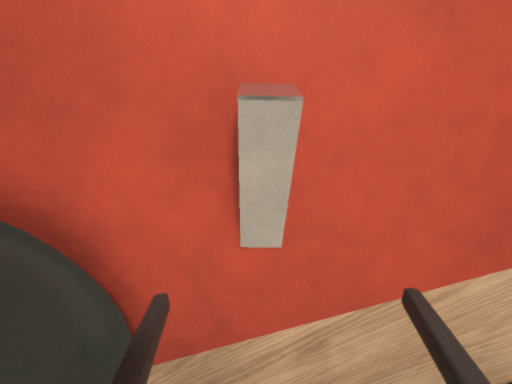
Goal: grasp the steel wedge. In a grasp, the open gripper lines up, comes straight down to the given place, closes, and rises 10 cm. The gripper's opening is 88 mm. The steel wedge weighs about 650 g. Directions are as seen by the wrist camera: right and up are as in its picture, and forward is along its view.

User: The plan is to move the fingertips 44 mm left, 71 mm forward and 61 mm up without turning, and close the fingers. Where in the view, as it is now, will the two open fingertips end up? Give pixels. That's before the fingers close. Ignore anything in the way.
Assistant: (129, 158) and (274, 155)

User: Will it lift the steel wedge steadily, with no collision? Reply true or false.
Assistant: false

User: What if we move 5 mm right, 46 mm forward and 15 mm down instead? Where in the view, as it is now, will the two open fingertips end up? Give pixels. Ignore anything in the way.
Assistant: (203, 298) and (371, 294)
